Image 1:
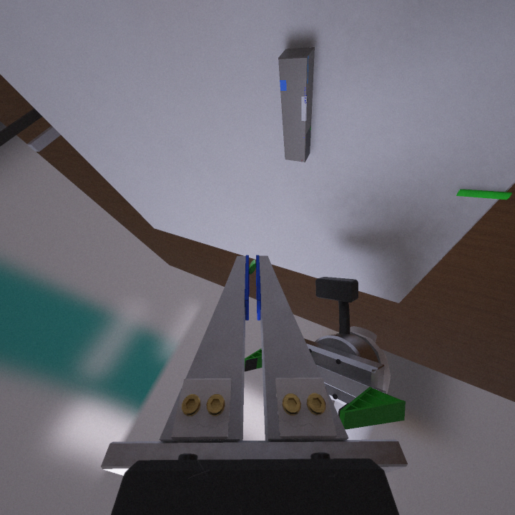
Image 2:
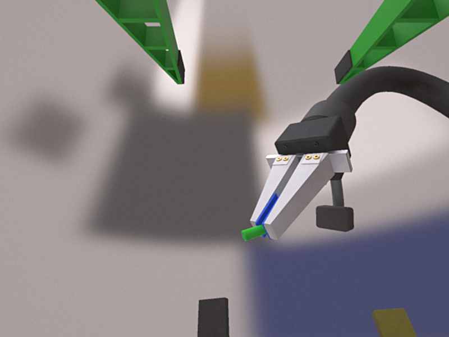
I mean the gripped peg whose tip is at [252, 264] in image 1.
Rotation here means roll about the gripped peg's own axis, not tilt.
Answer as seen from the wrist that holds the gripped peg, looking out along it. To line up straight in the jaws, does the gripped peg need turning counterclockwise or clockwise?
counterclockwise
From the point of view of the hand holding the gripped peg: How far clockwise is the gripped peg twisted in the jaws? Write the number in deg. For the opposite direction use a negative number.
+29.2
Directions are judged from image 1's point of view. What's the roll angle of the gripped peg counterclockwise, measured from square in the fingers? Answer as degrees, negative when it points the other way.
-29.2
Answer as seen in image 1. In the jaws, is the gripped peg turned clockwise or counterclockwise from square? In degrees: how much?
29.2° clockwise
